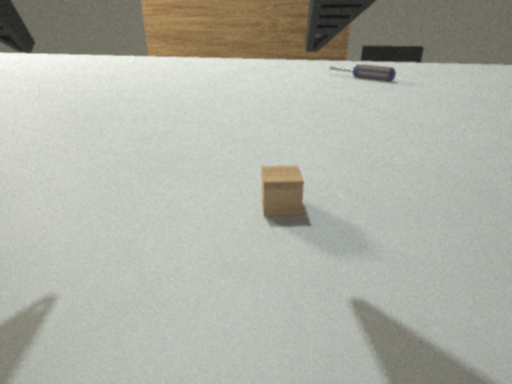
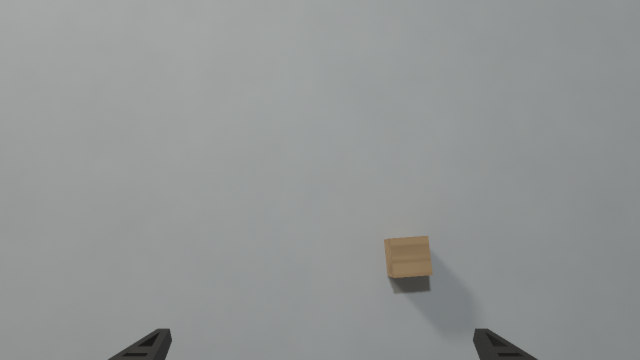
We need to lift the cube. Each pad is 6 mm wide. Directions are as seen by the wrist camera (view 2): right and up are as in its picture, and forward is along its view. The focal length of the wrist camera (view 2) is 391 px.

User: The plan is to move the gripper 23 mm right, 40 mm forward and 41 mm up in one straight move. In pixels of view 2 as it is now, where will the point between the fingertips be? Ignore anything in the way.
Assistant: (372, 211)

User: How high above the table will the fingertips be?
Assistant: 55 mm

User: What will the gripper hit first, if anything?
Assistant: Nothing
